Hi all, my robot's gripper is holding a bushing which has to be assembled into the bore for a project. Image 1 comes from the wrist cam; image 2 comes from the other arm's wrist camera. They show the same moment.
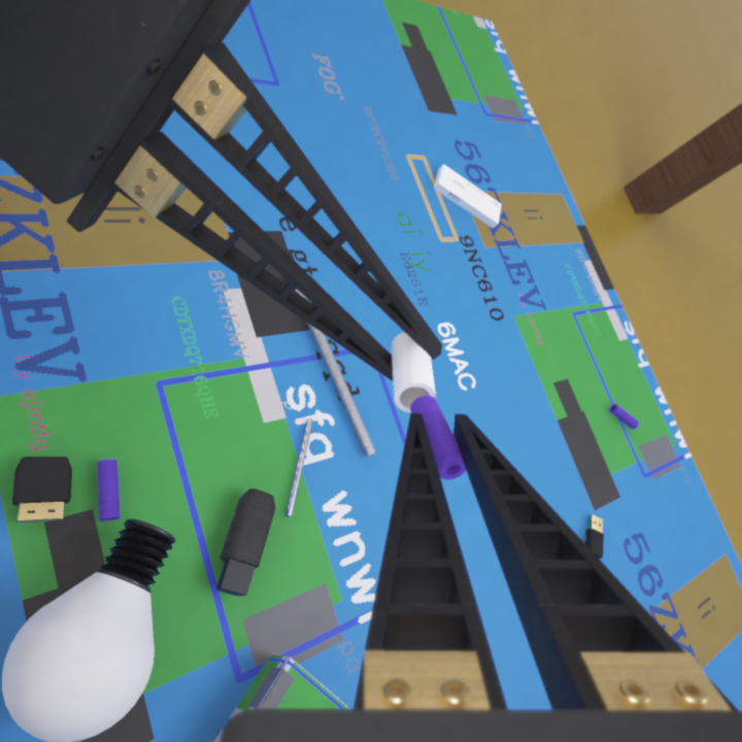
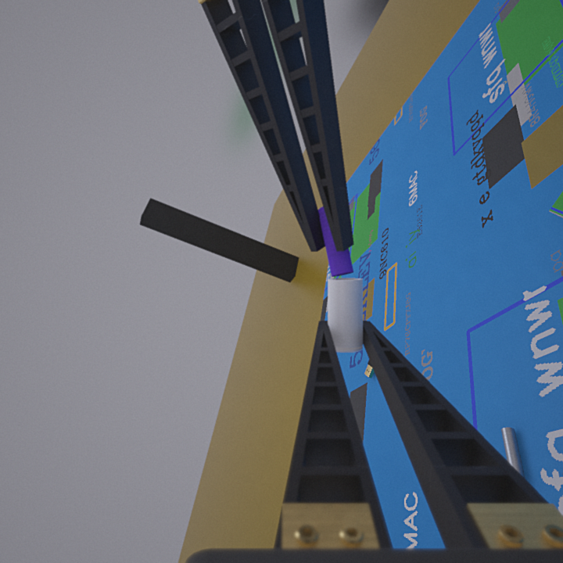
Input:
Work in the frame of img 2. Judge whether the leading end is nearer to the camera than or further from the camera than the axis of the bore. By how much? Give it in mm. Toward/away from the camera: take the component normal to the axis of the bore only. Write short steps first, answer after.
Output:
Img 2: leading end at [342, 274], bore at [345, 279]
Img 1: leading end at [423, 405], bore at [414, 398]
Let g be the gap along the axis, d the offset away from img 2's camera, and s the offset to the right in img 2
s ≈ -1.1 mm
In img 2 it looks 2.0 mm out along the axis: 1.0 g + 0.07 d = 2.0
In img 1 it looks 2.9 mm out along the axis: 0.69 g + 0.62 d + 0.38 s = 2.9
Solving: g = 1.8 mm, d = 3.4 mm
Answer: 3.4 mm further

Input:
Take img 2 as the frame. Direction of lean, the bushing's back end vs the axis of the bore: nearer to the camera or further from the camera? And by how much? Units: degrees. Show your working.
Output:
If it were straight, the bushing would be seen about 87° from end-on
It's seen about 95° from end-on
Its back end leans 95 - 87 = 8° further from the camera, so its leading end points nearer to the camera
Answer: 8 degrees further

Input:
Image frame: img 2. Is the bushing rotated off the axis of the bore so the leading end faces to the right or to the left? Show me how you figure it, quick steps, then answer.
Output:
Leading end at [342, 274]
10 mm back along its center line: [337, 251]
If it were straight, that would be at [342, 250]
The difference has a component of 4.6 px to the left
At about 2.37 px/mm, that's 4.6 / 2.37 = 1.9 mm
Its back end leans asin(1.9 / 10) = 11° that way, so its leading end points to the right
Answer: right
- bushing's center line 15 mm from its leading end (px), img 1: [437, 436]
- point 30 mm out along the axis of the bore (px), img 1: [421, 465]
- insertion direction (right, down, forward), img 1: [-0.01, -0.65, 0.76]
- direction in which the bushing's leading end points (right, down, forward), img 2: [0.18, 0.98, -0.10]
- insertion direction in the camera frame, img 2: [0.01, 1.00, 0.07]
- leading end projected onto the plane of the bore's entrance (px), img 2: [342, 278]
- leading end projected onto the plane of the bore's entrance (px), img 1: [422, 402]

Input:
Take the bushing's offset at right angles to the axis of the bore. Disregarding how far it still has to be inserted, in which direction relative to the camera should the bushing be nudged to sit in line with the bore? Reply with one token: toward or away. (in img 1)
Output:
toward

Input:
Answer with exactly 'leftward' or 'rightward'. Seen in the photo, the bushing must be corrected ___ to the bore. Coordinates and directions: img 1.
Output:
leftward
